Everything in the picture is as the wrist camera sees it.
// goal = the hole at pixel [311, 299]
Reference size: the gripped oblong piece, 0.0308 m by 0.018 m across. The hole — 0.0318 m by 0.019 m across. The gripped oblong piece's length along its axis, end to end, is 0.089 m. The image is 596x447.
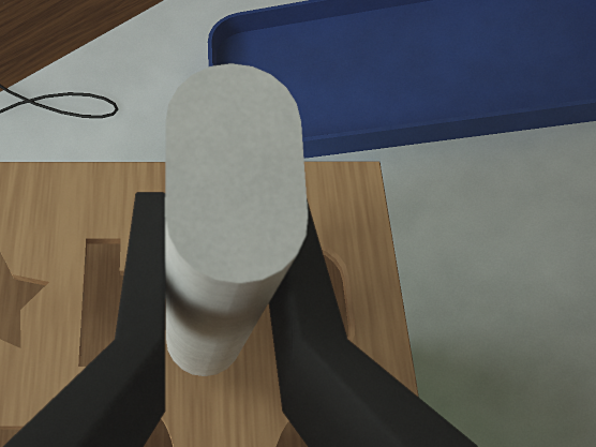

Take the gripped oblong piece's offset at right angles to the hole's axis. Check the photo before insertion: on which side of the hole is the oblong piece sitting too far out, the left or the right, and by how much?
The left, 25 mm
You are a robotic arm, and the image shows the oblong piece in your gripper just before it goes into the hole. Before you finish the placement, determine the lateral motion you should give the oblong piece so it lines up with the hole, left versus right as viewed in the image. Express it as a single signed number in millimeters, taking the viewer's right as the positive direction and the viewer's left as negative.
+25 mm
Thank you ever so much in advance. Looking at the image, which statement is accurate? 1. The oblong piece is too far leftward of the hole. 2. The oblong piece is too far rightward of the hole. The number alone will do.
1
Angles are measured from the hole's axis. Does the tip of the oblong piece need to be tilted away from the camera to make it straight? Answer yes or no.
no
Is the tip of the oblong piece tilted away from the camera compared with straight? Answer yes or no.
yes
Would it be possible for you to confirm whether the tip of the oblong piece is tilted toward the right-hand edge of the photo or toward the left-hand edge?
It is tilted toward the left-hand edge.
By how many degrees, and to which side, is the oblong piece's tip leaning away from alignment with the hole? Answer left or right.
3 degrees, left
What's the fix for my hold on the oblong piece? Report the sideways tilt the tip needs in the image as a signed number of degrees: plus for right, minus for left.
3°
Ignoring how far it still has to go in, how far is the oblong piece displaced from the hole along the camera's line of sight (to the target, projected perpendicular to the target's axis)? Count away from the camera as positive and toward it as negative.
-17 mm
